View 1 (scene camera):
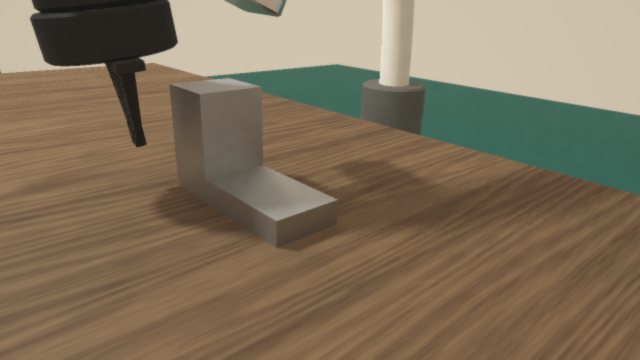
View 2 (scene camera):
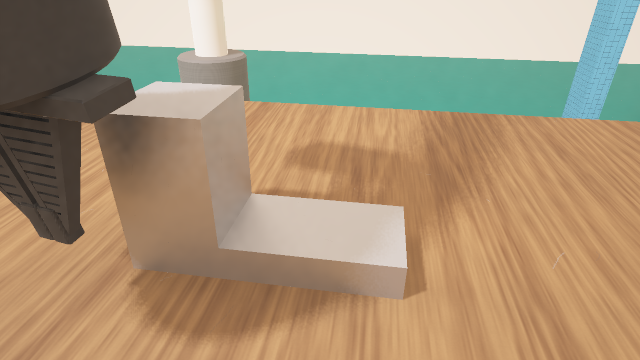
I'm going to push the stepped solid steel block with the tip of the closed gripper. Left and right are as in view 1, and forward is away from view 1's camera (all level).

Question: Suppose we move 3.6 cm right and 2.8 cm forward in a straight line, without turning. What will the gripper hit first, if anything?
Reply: The stepped solid steel block
